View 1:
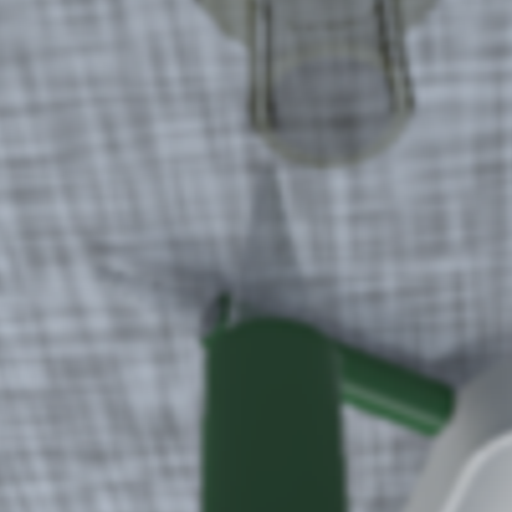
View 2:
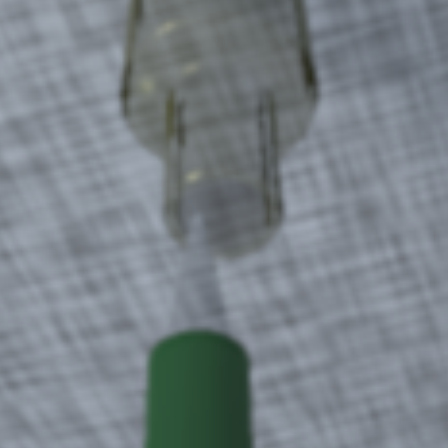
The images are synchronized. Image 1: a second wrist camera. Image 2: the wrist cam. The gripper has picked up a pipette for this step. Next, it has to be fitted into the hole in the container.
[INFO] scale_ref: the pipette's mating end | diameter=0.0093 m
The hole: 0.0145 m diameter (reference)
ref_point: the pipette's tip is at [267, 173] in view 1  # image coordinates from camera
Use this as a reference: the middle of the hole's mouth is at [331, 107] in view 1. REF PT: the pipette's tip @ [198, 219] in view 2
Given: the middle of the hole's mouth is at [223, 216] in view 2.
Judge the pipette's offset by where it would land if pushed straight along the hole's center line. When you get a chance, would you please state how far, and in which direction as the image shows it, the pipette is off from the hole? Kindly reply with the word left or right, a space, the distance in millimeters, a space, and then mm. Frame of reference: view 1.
left 7.4 mm
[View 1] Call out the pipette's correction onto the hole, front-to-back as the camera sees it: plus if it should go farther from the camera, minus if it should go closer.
-2.1 mm
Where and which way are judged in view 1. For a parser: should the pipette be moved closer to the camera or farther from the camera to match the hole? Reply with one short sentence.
It should be moved closer to the camera.
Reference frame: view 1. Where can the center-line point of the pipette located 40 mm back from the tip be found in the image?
[273, 454]
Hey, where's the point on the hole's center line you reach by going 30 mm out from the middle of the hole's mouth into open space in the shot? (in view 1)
[345, 294]
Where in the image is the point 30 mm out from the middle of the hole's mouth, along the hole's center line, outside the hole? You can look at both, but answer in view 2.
[228, 359]
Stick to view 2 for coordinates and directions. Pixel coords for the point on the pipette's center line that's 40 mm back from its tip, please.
[199, 433]
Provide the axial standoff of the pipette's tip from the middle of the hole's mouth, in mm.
8.4 mm
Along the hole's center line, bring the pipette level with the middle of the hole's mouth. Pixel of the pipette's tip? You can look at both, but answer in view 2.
[197, 183]
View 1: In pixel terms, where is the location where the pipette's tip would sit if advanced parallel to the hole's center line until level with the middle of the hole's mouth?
[266, 125]
